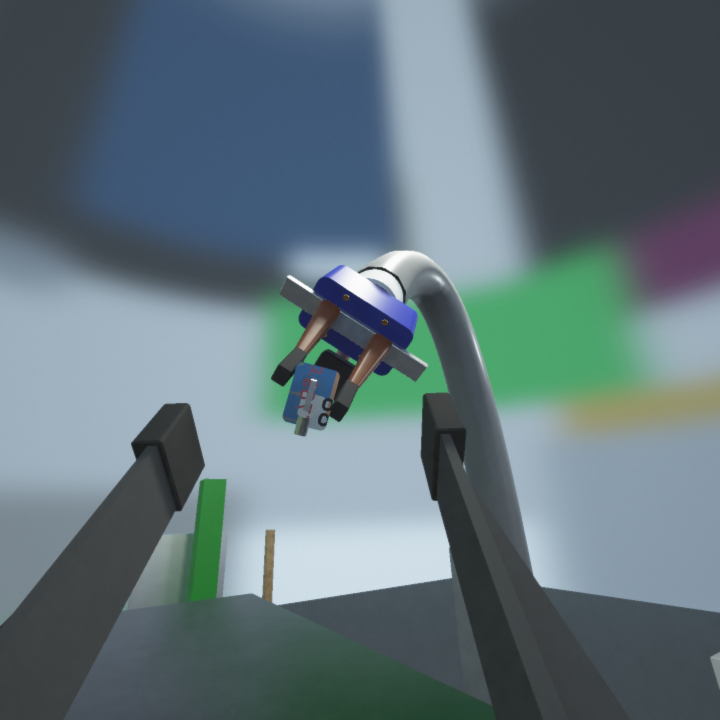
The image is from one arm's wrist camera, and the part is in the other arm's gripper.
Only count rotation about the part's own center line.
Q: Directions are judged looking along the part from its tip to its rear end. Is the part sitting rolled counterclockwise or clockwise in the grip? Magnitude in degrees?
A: Counterclockwise, 17°
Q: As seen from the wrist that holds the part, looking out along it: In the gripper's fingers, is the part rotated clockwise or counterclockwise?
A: Clockwise
